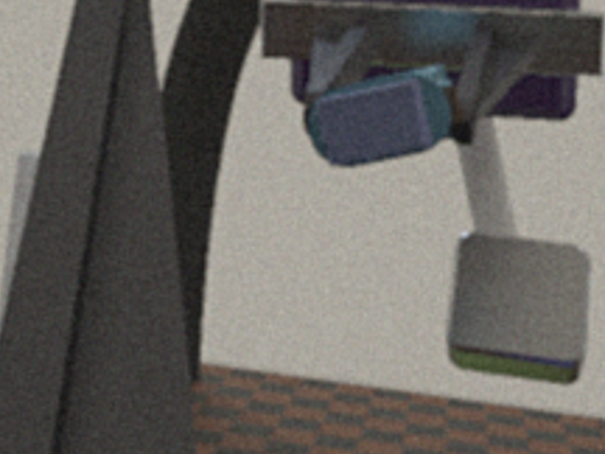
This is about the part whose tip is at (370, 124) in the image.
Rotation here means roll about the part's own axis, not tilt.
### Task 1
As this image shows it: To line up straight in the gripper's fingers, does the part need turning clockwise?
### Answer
yes
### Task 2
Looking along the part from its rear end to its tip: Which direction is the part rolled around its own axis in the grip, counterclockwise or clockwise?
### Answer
clockwise
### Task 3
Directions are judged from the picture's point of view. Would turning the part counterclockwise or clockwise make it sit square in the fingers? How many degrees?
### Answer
clockwise, 15°
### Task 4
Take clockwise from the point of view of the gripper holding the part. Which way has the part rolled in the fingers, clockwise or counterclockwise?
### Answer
clockwise
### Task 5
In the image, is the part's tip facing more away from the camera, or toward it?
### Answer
toward
